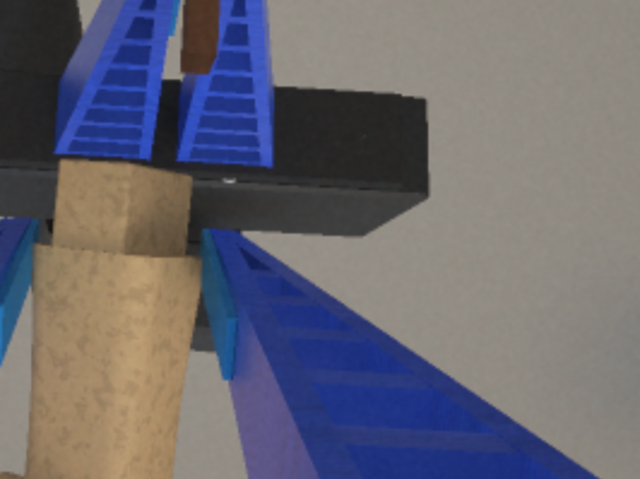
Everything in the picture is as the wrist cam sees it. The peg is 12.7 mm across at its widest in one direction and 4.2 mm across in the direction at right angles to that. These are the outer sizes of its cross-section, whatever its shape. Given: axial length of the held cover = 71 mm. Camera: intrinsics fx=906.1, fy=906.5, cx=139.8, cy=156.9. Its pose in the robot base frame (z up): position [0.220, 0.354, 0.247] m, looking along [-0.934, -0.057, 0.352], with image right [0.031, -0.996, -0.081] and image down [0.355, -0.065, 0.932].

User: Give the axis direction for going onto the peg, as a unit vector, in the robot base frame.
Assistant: [-0.47, 0.00, -0.88]
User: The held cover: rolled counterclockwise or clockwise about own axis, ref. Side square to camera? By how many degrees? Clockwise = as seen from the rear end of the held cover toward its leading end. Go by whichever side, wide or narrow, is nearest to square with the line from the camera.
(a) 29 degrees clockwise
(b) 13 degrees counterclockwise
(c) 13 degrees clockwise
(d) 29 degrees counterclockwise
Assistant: d
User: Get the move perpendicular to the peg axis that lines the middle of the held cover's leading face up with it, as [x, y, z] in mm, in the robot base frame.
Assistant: [0.3, -8.8, -0.2]
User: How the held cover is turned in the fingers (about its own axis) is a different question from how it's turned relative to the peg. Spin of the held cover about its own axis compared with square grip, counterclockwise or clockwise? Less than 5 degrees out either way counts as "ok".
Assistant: Counterclockwise
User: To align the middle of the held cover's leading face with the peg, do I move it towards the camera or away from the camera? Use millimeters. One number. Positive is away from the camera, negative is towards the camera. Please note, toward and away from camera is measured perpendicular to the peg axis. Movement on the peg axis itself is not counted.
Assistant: 0
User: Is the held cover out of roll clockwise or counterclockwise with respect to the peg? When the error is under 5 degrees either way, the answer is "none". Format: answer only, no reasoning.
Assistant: Counterclockwise
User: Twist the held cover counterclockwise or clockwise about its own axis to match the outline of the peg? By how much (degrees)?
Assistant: Clockwise, 29 degrees
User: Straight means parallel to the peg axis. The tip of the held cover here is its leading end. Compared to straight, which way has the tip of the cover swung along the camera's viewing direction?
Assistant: Toward the camera
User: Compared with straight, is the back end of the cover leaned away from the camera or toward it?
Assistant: Away from the camera
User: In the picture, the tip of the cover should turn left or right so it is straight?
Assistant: left
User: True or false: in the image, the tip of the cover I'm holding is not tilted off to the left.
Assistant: True
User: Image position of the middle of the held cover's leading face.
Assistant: [129, 167]
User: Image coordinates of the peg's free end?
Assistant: [197, 64]
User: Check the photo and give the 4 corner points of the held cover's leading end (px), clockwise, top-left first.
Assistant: [57, 158], [130, 163], [194, 176], [127, 171]
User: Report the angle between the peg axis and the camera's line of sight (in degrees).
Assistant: 77 degrees
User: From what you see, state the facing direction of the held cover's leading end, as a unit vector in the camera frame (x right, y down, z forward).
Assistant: [0.09, -0.99, 0.07]
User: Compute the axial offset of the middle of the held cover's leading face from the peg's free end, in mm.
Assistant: 15 mm
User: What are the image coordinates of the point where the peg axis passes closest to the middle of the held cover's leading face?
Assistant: [192, 171]
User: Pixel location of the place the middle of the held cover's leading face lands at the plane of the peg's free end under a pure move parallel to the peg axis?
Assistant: [135, 60]
